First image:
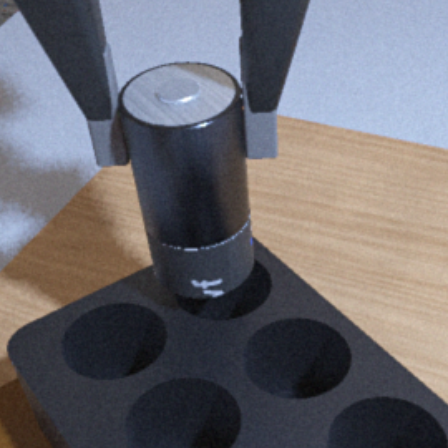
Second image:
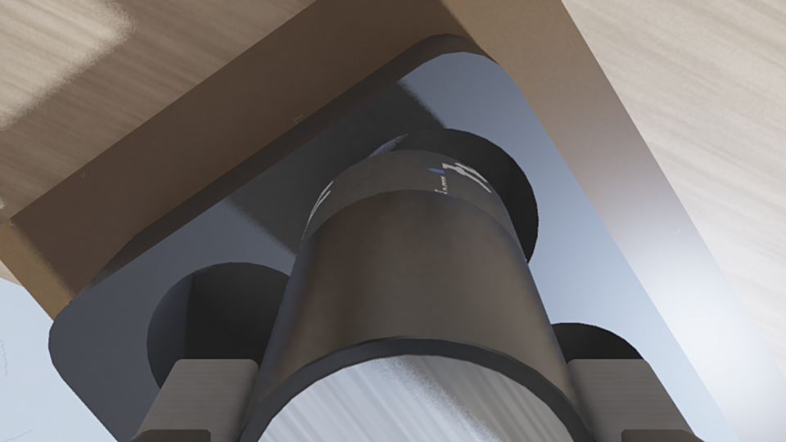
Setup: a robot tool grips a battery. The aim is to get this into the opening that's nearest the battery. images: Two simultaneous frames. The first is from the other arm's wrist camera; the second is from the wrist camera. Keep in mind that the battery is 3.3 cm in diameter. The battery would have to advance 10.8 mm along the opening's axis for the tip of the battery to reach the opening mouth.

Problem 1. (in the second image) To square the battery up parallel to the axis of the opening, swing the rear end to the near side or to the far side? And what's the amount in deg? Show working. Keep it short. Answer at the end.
If it were straight, the battery would be seen about 19° from end-on
It's seen about 21° from end-on
Its rear end leans 21 - 19 = 2° to the far side, so its tip points to the near side
=> Near side, 2°
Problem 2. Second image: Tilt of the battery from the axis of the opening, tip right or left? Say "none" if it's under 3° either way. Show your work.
Tip at (409, 251)
30 mm back along its center line: (411, 340)
If it were straight, that would be at (413, 332)
The difference has a component of 3.4 px left
At about 8.2 px/mm, that's 3.4 / 8.2 = 0.4 mm
Its rear end leans asin(0.4 / 30) = 1° that way, so its tip points right
=> none
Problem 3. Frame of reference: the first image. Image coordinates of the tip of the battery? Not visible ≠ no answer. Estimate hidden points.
(203, 262)
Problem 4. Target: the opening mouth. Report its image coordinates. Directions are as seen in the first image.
(222, 285)
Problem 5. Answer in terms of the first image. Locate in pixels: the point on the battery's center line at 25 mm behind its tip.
(195, 201)
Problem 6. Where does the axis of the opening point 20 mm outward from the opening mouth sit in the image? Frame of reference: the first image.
(217, 238)
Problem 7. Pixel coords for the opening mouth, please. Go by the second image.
(438, 227)
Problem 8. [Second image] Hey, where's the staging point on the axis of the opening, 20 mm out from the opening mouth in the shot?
(445, 268)
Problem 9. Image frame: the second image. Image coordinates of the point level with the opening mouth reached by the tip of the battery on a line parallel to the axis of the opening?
(407, 230)
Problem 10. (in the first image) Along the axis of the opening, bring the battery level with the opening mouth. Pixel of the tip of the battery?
(207, 286)
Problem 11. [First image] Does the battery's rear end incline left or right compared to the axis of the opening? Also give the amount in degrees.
Left, 1°
